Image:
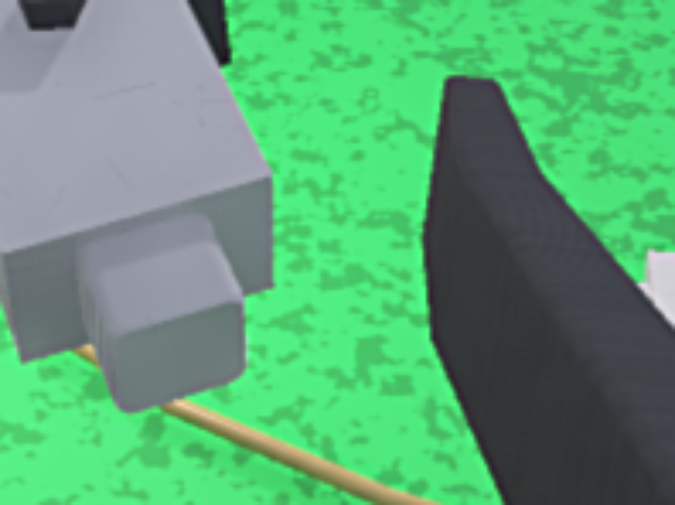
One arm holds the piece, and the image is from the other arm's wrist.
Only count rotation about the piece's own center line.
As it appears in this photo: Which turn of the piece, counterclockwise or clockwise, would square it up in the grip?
Counterclockwise
